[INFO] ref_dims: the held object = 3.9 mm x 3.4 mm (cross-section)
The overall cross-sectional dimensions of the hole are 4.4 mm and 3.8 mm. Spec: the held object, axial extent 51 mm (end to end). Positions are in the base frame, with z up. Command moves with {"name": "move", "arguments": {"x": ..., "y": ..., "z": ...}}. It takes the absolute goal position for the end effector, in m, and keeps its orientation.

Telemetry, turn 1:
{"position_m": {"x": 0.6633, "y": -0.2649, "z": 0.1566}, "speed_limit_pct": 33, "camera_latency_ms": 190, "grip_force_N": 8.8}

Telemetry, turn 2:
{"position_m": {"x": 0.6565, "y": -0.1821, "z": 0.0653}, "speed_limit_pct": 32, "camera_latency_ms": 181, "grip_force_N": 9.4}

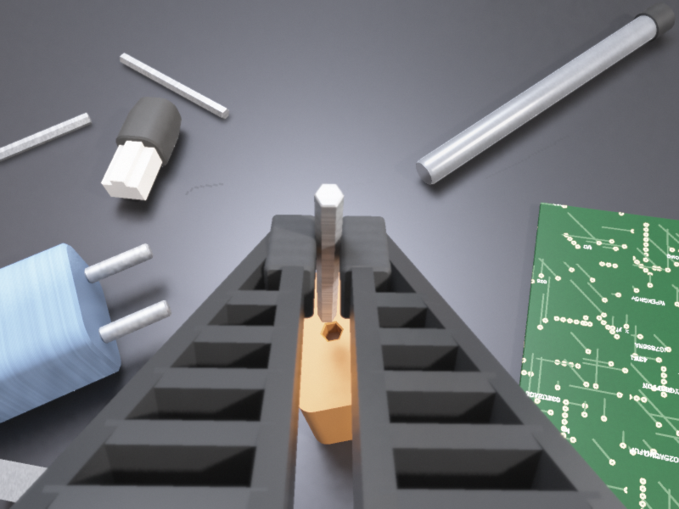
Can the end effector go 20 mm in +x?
{"name": "move", "arguments": {"x": 0.6765, "y": -0.1821, "z": 0.0653}}

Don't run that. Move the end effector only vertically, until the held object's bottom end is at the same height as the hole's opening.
{"name": "move", "arguments": {"x": 0.6565, "y": -0.1821, "z": 0.0568}}
